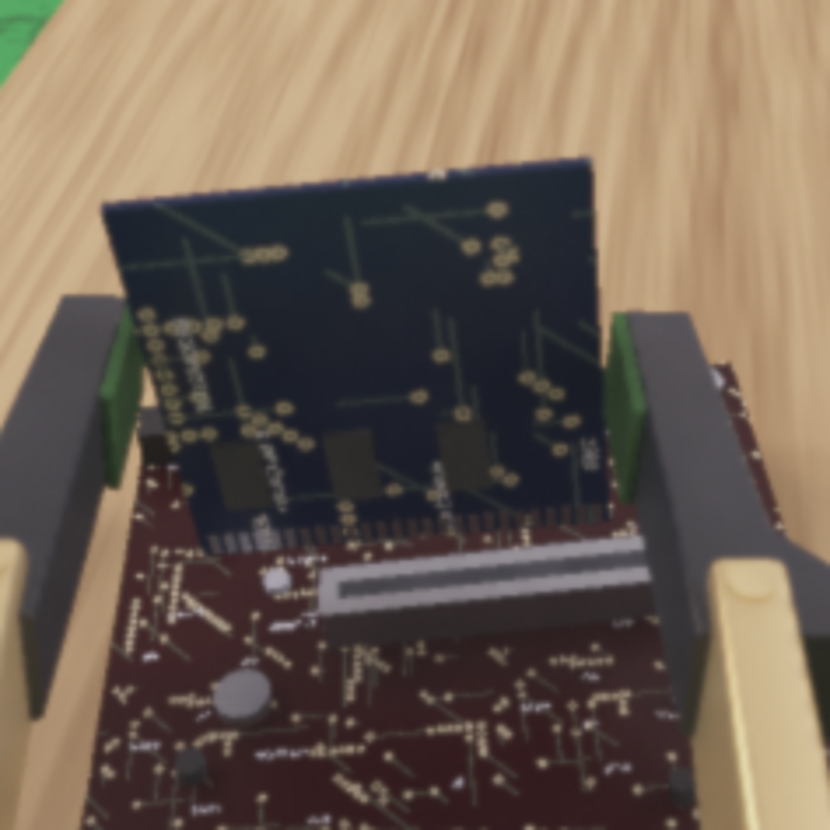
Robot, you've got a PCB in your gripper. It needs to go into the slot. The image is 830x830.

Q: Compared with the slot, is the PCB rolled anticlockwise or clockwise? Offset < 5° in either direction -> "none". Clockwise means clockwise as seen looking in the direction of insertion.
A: none

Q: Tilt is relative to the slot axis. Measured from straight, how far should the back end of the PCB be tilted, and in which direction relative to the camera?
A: 5°, away from the camera

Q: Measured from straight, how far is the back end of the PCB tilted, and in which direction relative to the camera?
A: 5°, toward the camera

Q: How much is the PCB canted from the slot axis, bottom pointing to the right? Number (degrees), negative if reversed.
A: 0
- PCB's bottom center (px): [405, 534]
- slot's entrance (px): [540, 568]
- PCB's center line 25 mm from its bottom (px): [382, 403]
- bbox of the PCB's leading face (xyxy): [208, 513, 605, 556]
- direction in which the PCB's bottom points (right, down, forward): [0.11, 0.79, 0.60]
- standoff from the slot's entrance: 9.0 mm
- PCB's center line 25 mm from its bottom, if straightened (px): [381, 392]
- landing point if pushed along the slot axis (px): [413, 581]
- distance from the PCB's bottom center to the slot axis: 17.2 mm
